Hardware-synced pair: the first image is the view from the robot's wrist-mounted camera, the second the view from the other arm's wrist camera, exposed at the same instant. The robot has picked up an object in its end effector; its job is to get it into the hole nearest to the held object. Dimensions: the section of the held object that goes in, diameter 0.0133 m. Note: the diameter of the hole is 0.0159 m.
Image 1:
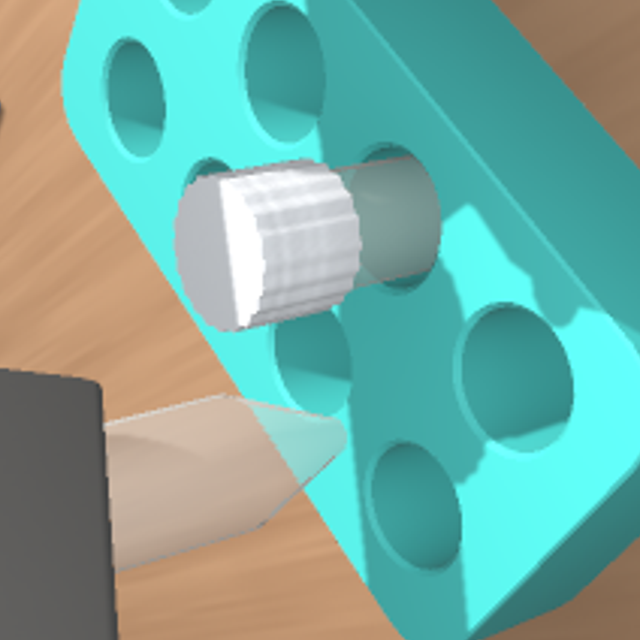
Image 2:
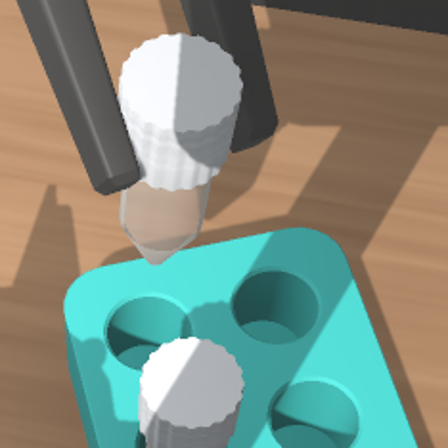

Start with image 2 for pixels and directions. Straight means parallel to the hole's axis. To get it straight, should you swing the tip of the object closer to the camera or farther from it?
closer
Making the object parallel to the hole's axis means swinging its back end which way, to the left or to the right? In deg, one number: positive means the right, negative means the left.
-3
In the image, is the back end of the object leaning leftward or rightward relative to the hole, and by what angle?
Rightward, 3°
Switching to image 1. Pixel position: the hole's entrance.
[510, 382]
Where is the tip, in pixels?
[336, 434]
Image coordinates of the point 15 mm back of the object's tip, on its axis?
[207, 470]
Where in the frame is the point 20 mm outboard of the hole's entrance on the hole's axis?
[367, 425]
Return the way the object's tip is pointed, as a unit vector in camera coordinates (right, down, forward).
[0.87, -0.25, 0.43]
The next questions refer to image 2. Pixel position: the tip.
[155, 256]
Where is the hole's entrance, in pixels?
[149, 331]
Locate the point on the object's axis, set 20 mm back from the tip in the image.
[166, 184]
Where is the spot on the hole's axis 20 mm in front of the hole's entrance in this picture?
[153, 270]
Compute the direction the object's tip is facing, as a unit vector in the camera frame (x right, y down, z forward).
[-0.02, 0.36, 0.93]
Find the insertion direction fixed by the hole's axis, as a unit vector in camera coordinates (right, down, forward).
[0.03, 0.39, 0.92]
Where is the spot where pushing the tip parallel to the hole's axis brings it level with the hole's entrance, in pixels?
[150, 331]
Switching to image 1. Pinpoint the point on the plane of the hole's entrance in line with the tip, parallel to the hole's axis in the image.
[509, 382]
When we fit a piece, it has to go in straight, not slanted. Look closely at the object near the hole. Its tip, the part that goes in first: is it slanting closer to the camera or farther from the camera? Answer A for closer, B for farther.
A
